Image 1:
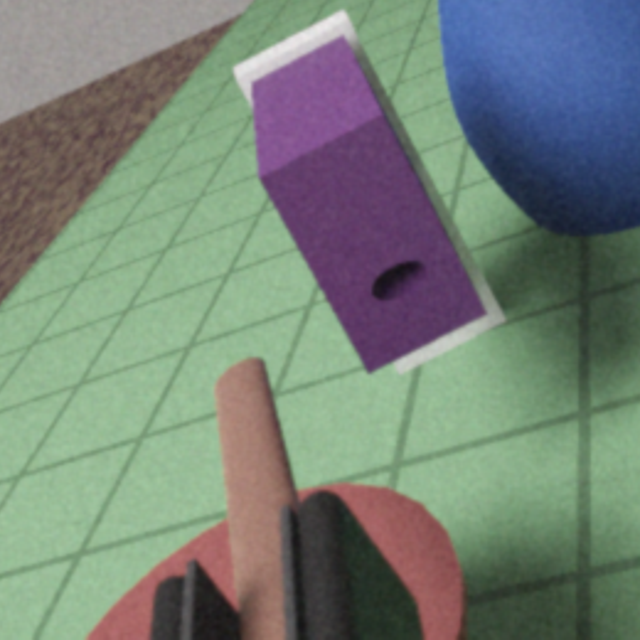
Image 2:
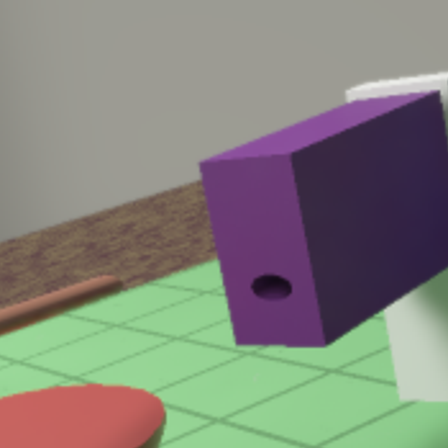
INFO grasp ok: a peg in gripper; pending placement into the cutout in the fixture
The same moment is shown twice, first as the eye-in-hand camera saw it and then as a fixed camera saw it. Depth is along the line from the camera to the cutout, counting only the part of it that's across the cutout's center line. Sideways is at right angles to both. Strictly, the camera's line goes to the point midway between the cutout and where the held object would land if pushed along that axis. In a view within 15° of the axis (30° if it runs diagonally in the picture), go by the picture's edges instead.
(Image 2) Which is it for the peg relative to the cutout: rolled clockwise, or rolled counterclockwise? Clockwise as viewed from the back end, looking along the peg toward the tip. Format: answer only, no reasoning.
Counterclockwise
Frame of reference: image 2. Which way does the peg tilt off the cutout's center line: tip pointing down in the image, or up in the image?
Down
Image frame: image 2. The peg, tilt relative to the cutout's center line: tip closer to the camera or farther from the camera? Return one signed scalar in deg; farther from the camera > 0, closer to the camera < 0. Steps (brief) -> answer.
If it were straight, the peg would be seen about 45° from end-on
It's seen about 37° from end-on
Its back end leans 45 - 37 = 8° closer to the camera, so its tip points farther from the camera
So: 8
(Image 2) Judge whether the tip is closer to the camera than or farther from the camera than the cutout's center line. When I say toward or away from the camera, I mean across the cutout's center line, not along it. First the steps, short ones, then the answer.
Image 2: tip at [105, 286], cutout at [271, 287]
Image 1: tip at [240, 377], cutout at [399, 280]
Let g be the gap along the axis, d the offset away from image 2's camera, and s the offset downward in image 2
s ≈ -15.0 mm
In image 2 it looks 28.4 mm out along the axis: 0.63 g + 0.78 d + 0.04 s = 28.4
In image 1 it looks -26.2 mm across the axis (right is positive): -0.88 d + 0.47 s = -26.2
Solving: g = 19.1 mm, d = 21.8 mm
So: Farther
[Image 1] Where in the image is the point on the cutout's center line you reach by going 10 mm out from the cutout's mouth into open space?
[408, 307]
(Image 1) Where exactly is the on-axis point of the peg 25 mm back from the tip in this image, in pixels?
[252, 448]
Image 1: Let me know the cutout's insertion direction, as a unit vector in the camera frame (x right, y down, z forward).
[-0.06, -0.20, 0.98]
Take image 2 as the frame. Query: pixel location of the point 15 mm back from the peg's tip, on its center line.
[59, 302]
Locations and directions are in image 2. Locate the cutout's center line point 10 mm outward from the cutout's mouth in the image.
[242, 303]
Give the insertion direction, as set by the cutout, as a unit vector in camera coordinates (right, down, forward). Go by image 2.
[0.60, -0.31, 0.74]
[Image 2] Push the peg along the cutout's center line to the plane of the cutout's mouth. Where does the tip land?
[165, 258]
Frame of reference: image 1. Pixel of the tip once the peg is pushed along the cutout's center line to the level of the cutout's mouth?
[238, 319]
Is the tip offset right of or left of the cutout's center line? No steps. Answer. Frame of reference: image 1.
Left
